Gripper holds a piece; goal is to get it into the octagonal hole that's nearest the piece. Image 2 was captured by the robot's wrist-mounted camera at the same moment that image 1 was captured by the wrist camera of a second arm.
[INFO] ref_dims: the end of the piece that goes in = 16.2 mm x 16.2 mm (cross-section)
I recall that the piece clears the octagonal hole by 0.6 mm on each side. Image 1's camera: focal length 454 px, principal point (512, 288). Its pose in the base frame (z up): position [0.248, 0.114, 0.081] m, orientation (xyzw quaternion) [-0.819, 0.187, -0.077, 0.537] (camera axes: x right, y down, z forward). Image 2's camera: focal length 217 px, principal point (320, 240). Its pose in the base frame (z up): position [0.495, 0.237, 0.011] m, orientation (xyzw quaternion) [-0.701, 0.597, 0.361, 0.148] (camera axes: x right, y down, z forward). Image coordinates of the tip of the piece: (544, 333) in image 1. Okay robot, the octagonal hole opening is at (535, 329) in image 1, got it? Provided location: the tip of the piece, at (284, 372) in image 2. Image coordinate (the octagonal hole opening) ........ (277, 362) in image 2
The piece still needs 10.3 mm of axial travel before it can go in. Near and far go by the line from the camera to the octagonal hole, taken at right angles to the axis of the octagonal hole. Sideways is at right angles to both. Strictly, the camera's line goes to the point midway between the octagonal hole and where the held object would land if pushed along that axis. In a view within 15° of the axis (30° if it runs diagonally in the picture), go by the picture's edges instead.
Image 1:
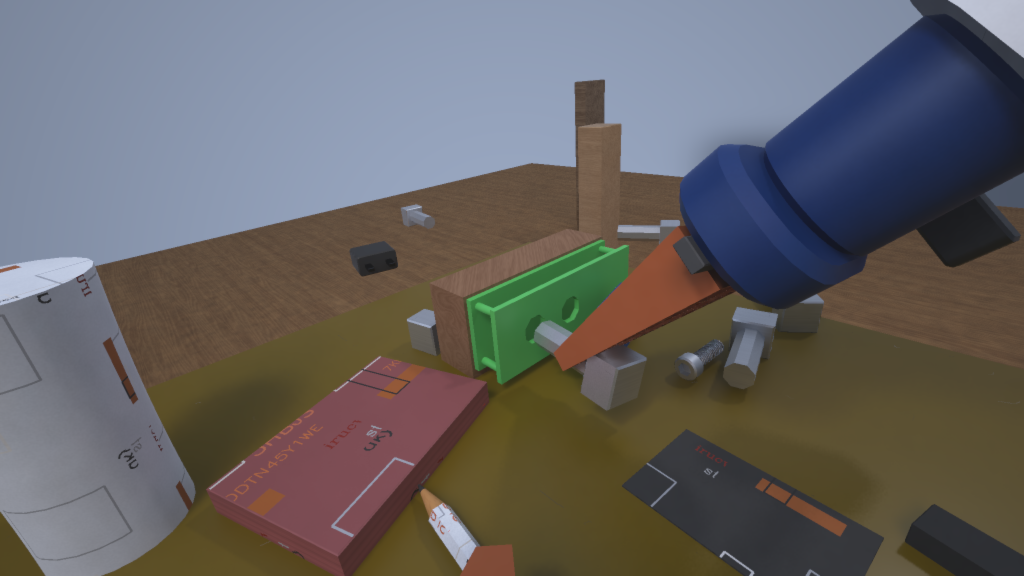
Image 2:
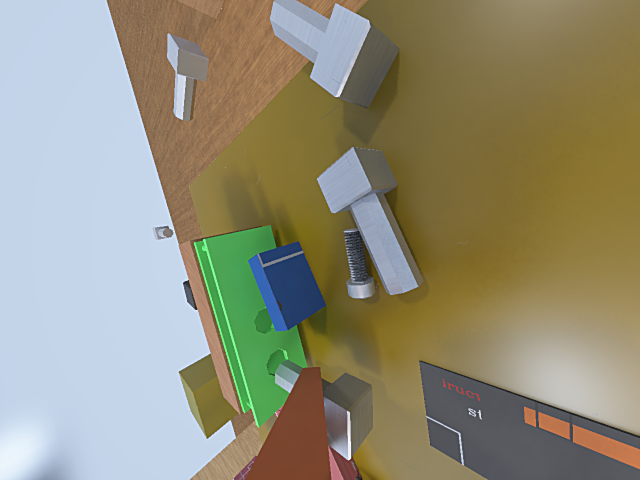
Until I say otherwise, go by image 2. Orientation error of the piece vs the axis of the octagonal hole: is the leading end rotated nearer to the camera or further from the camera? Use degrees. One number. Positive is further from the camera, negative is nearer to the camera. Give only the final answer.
-7
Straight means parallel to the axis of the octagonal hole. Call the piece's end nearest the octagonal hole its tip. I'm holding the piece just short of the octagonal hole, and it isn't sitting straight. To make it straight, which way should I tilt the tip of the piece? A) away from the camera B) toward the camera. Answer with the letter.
A
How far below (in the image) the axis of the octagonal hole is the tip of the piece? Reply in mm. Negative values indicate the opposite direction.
3.8
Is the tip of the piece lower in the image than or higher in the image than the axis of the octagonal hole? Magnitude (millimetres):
3.8 mm lower
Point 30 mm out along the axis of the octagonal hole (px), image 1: (572, 345)
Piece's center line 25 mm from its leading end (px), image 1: (572, 350)
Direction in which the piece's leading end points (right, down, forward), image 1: [-0.61, -0.33, 0.72]
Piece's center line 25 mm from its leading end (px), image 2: (308, 387)
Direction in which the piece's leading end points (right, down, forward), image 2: [-0.75, 0.01, 0.66]
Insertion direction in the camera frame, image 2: [-0.69, 0.11, 0.71]
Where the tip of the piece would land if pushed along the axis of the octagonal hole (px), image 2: (276, 368)
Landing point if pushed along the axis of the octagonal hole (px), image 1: (532, 327)
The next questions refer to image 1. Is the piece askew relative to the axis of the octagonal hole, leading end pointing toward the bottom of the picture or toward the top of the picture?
Up
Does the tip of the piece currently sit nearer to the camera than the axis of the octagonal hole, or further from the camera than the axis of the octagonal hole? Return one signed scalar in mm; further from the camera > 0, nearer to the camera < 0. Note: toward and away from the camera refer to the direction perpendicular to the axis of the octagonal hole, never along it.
-3.9
